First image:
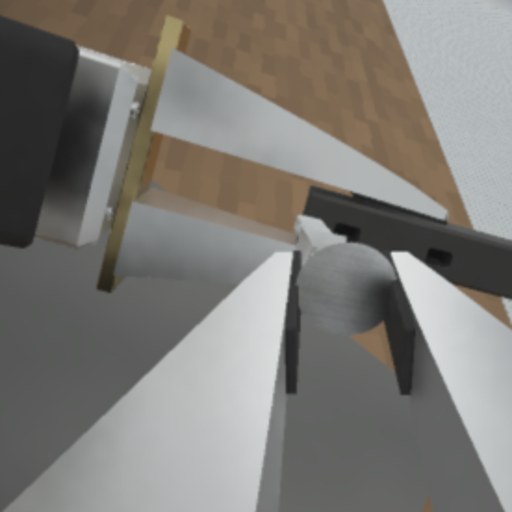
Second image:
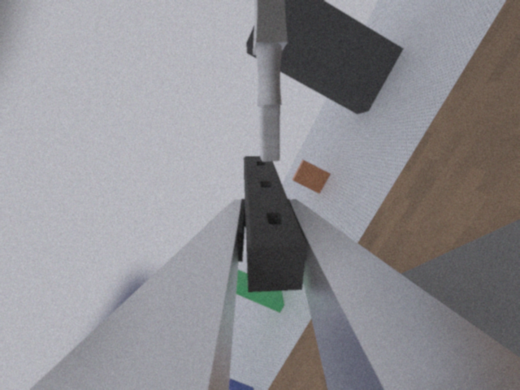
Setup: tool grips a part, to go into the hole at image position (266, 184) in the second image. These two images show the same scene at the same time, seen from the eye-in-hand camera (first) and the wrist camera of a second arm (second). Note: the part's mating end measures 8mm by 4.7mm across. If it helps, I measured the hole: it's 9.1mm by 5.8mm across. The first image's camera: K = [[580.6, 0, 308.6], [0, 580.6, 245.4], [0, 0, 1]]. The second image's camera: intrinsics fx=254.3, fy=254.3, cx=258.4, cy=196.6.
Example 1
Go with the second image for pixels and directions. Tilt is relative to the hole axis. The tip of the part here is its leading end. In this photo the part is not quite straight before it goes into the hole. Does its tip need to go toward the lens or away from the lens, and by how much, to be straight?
Away from the lens, 7.2°
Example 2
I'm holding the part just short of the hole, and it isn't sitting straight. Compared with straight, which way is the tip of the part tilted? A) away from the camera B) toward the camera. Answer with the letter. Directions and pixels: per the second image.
B
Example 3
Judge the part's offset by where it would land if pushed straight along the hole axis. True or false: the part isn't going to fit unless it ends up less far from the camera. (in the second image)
False
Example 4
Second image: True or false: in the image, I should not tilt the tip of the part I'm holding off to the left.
False
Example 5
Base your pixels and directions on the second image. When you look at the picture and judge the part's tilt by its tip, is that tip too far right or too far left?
The tip is too far right.
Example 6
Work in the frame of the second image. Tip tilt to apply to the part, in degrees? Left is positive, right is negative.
+1.8°
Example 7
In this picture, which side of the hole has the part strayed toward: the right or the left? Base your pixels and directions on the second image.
It has strayed toward the right.
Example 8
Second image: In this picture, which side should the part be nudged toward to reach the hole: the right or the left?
It should be nudged toward the left.
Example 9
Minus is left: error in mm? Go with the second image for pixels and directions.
0.9 mm
